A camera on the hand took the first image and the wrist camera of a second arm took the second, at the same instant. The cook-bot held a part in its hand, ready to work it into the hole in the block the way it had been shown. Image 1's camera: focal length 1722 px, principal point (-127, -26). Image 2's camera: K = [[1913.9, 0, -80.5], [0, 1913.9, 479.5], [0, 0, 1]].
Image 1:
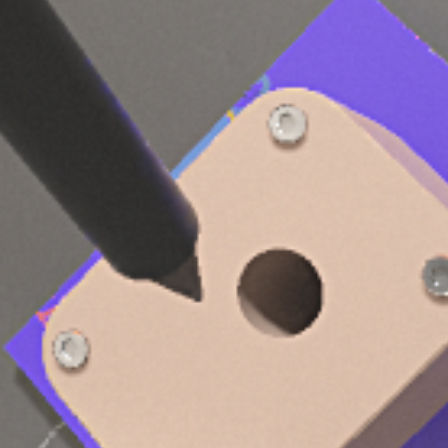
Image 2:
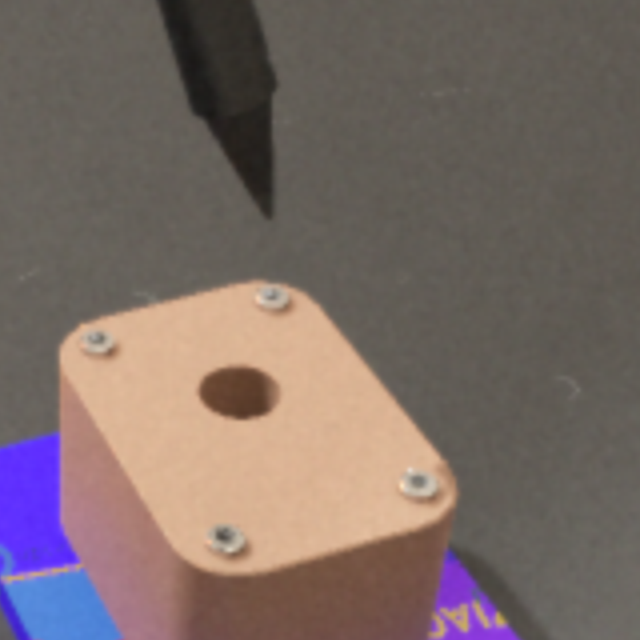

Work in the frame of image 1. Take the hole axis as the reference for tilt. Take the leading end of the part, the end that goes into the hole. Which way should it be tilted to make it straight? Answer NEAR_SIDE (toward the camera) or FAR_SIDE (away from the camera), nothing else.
FAR_SIDE
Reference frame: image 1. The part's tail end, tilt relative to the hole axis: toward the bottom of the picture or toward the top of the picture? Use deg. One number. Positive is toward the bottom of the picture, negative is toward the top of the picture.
-20.1
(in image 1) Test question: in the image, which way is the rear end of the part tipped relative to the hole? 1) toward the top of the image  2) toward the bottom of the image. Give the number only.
1
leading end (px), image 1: (198, 297)
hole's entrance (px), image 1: (280, 292)
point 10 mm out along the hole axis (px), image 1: (252, 288)
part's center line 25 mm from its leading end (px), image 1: (115, 189)
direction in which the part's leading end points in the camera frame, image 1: [0.44, 0.53, 0.72]
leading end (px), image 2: (269, 218)
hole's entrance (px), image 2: (239, 392)
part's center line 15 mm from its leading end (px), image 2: (234, 100)
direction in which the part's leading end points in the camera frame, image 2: [0.35, 0.79, 0.50]
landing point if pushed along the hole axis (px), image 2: (253, 397)
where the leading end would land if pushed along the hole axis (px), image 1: (278, 309)
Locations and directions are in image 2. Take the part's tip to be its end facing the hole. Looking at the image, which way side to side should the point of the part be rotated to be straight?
Left
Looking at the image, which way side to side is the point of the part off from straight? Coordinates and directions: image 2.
Right
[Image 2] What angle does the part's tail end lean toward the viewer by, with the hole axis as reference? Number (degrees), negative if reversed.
-6.9
